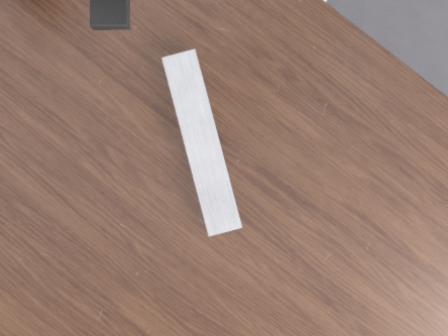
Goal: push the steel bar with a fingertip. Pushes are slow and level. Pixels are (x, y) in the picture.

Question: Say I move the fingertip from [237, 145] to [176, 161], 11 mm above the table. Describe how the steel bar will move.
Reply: It slides, and turns clockwise by about 30° (seen from above).
